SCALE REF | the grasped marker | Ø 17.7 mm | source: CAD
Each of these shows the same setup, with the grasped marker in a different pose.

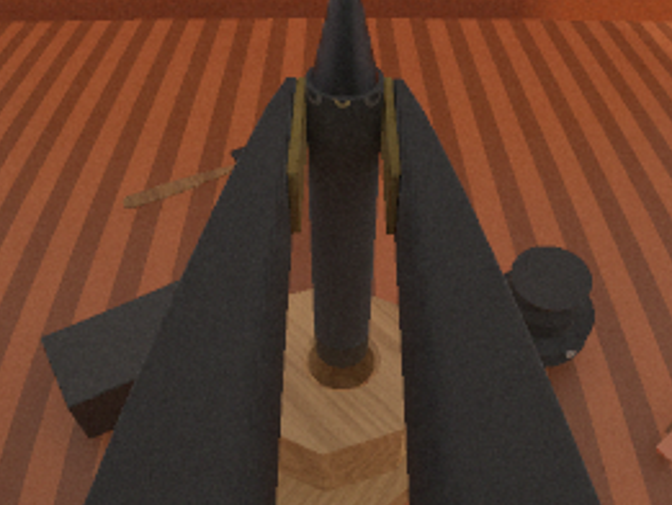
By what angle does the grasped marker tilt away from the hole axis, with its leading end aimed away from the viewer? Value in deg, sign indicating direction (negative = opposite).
0.1

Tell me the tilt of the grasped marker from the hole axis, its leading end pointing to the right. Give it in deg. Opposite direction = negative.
-0.3

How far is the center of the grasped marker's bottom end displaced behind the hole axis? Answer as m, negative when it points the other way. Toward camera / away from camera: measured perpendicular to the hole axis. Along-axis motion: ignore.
-0.0021
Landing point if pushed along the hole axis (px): (341, 363)

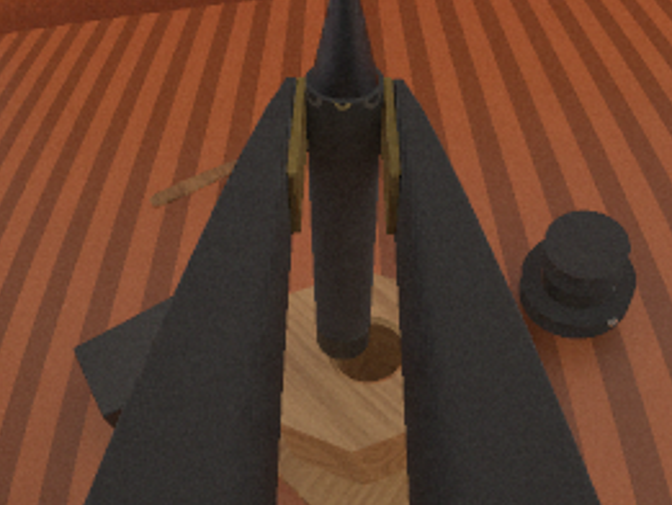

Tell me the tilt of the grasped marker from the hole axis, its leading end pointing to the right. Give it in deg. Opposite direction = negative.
-7.0

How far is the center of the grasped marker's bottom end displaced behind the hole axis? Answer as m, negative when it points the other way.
0.0043
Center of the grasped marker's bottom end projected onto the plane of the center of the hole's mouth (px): (344, 343)

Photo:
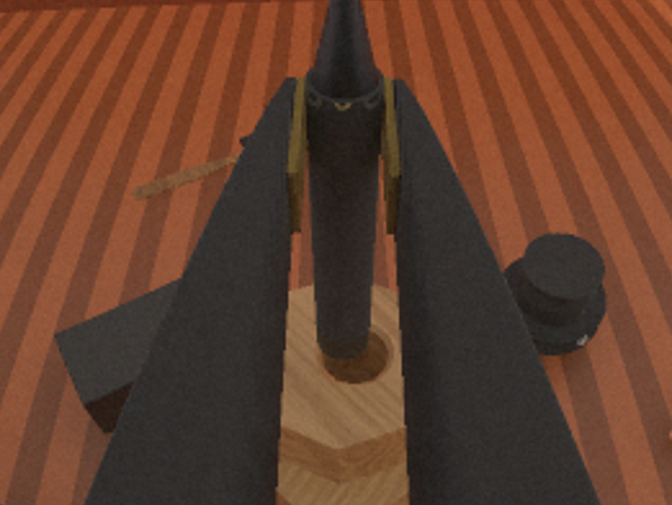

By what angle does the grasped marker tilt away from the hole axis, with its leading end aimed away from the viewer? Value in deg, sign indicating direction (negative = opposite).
-0.1

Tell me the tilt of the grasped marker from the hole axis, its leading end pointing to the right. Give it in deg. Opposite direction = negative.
-1.2

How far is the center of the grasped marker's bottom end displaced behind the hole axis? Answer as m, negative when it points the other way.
0.0000
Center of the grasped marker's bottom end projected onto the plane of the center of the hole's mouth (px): (343, 352)
